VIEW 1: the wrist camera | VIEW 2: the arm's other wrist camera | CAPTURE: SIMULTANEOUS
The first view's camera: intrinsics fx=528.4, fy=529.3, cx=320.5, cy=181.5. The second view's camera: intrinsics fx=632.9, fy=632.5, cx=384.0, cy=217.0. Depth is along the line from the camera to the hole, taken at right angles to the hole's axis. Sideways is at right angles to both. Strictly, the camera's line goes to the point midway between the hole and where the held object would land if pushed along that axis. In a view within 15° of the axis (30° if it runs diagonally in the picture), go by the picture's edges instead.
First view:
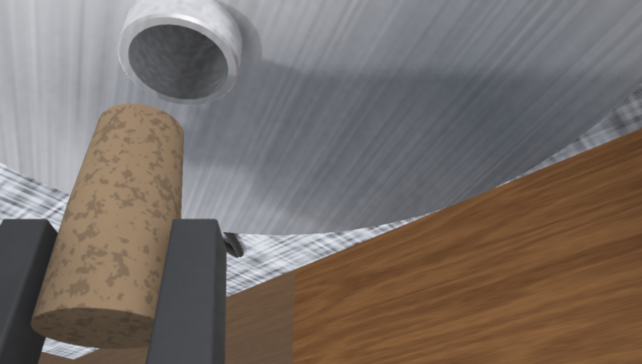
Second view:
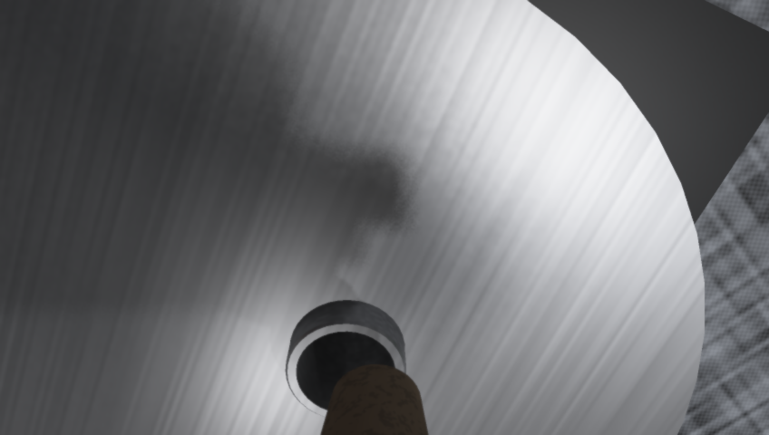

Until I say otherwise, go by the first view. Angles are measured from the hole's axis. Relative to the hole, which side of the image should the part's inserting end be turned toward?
Right
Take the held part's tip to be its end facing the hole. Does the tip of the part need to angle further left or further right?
Further right
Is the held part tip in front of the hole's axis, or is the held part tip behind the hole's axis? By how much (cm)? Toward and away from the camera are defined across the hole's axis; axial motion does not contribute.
behind, 0.51 cm
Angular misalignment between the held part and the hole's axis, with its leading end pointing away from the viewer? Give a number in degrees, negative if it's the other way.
-2
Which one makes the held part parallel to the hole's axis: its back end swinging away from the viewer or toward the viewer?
toward
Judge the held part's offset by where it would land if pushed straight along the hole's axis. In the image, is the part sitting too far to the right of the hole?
No
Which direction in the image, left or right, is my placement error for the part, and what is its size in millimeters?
Left, 3.1 mm
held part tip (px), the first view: (141, 131)
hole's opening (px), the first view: (178, 64)
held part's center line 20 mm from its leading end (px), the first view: (119, 244)
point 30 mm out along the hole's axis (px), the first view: (143, 217)
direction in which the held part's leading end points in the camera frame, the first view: [-0.03, -0.84, 0.54]
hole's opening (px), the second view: (345, 373)
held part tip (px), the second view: (376, 403)
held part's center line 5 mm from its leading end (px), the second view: (375, 425)
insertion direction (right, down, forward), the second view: [-0.02, -0.39, 0.92]
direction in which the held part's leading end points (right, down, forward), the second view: [0.01, -0.34, 0.94]
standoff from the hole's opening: 1.15 cm
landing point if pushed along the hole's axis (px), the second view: (375, 355)
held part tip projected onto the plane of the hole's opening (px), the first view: (155, 80)
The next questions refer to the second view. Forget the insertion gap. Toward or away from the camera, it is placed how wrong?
Too much toward the camera
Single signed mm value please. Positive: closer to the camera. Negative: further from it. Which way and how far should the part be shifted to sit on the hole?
-3.6
